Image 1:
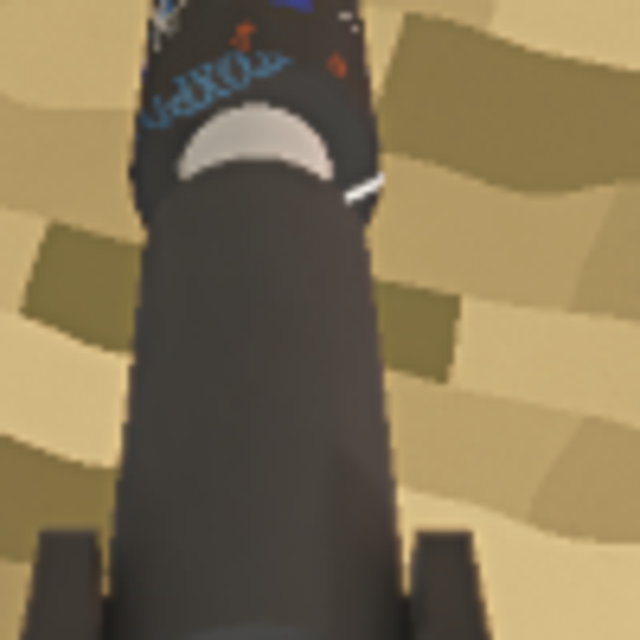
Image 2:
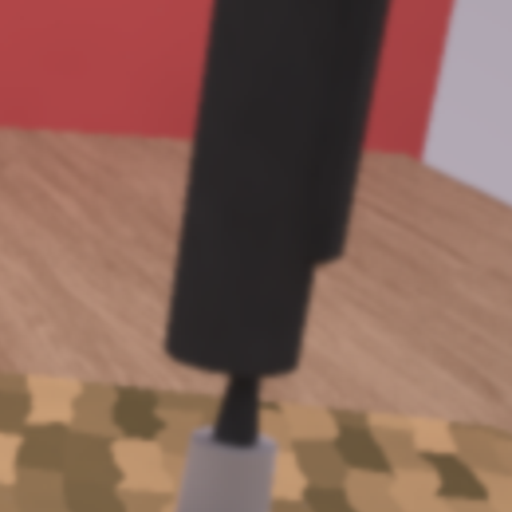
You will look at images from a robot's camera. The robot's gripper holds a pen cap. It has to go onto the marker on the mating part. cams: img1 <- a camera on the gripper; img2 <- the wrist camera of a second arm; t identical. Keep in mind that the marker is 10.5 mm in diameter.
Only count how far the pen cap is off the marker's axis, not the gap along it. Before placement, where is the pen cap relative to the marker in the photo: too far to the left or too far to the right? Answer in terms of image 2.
It's too far to the left.

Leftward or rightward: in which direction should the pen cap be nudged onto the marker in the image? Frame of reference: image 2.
Rightward

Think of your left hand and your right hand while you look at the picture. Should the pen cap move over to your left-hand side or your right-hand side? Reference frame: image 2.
It should move over to the right-hand side.
